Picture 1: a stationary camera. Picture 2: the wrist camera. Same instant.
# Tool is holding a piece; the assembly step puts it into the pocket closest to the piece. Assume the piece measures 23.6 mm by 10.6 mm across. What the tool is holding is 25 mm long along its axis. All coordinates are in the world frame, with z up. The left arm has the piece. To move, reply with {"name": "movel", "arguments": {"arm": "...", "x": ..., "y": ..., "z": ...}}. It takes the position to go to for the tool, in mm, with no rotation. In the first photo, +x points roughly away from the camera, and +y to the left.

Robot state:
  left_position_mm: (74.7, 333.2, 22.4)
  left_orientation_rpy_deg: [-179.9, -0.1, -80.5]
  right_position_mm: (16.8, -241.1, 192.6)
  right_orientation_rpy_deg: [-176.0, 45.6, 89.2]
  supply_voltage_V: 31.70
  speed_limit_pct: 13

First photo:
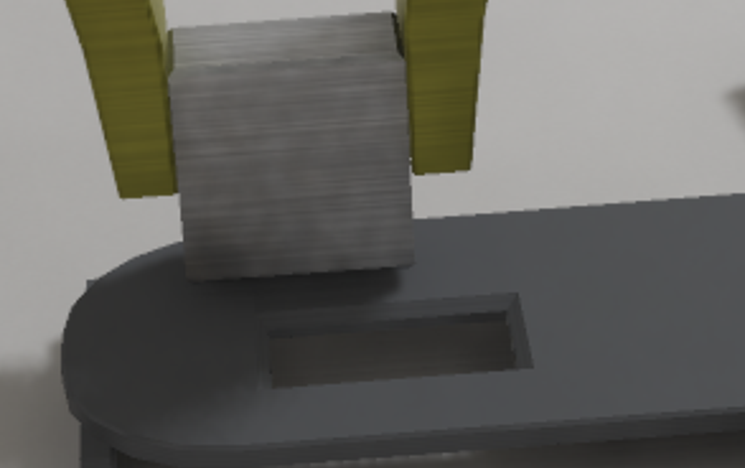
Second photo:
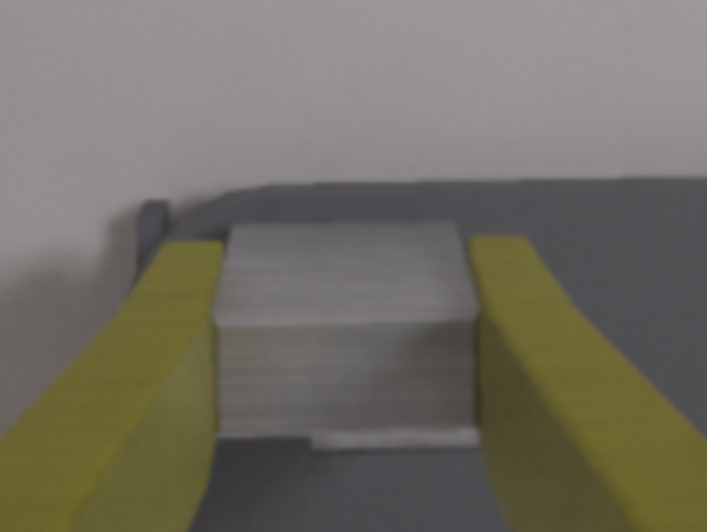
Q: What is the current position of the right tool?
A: (16.8, -241.1, 192.6)
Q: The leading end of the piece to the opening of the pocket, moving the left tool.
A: {"name": "movel", "arguments": {"arm": "left", "x": 60.8, "y": 322.3, "z": 20.7}}
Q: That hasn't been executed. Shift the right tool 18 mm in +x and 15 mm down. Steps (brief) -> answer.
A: Now at (16.8, -241.1, 192.6)
Move by (18.0, 0.0, -15.0)
x: 16.8 + 18.0 = 34.8
y: -241.1 + 0.0 = -241.1
z: 192.6 - 15.0 = 177.6
Final answer: {"name": "movel", "arguments": {"arm": "right", "x": 34.8, "y": -241.1, "z": 177.6}}
